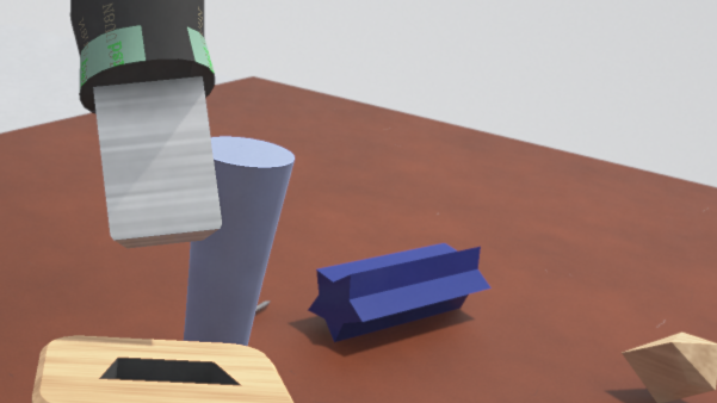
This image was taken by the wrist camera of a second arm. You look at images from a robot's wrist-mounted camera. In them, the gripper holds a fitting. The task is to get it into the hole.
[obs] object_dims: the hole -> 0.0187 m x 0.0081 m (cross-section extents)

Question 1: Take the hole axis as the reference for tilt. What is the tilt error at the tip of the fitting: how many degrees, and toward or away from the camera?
27.4° toward the camera
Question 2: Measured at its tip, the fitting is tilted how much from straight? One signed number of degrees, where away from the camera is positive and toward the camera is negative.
-27.4°
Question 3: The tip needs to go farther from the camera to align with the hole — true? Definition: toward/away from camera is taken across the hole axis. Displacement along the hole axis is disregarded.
no
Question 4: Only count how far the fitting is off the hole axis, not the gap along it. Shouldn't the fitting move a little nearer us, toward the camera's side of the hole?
Yes
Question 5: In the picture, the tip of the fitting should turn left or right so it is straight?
left
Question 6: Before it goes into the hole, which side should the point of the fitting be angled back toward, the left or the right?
It should be angled back toward the left.
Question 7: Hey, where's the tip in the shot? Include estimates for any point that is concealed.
(165, 239)
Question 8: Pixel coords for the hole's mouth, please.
(168, 370)
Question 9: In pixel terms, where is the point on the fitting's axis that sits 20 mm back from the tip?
(149, 109)
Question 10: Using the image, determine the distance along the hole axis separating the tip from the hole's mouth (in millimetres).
14
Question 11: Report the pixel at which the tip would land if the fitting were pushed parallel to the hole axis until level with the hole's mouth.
(158, 330)
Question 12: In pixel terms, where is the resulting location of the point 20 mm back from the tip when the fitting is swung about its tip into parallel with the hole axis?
(178, 96)
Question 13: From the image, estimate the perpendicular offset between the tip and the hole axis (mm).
16
